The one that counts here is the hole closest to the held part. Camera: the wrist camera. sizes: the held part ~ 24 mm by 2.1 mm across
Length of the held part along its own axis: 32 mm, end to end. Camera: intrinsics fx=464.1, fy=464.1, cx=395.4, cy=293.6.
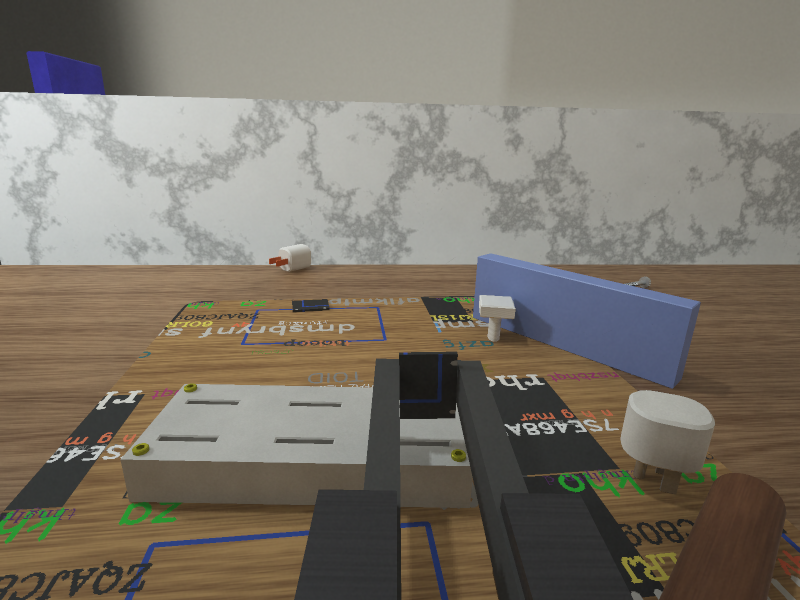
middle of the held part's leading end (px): (427, 417)
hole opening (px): (421, 442)
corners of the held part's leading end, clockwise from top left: (400, 416), (454, 415), (455, 418), (400, 419)
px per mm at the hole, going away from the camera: 1.4
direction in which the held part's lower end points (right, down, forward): [0.02, 0.93, 0.37]
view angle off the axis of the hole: 53 degrees
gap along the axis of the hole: 10 mm
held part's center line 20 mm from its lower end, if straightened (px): (429, 376)
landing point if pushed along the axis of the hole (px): (426, 437)
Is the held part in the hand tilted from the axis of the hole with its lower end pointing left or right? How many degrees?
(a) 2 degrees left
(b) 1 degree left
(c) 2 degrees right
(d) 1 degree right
c
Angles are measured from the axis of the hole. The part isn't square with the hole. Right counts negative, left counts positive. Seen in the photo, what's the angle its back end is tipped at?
2°
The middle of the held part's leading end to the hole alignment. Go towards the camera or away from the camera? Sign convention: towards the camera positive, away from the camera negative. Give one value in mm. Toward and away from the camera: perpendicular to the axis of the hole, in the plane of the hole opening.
4
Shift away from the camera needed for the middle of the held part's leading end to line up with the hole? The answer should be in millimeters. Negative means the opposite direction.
-4
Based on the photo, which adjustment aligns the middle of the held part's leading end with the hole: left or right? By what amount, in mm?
2 mm left
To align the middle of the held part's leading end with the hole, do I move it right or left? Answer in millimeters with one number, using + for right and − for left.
-2
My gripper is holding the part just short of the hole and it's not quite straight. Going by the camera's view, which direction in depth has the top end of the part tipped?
Toward the camera
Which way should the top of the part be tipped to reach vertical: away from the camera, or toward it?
away
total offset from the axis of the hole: 5 mm
